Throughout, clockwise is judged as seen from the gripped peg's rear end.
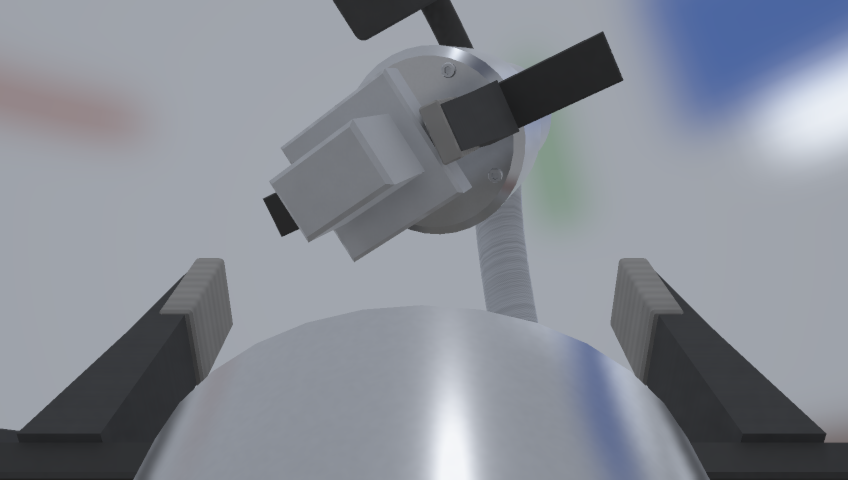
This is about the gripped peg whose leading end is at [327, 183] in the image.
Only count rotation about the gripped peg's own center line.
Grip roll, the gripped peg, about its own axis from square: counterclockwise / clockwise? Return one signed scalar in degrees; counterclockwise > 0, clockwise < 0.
-9
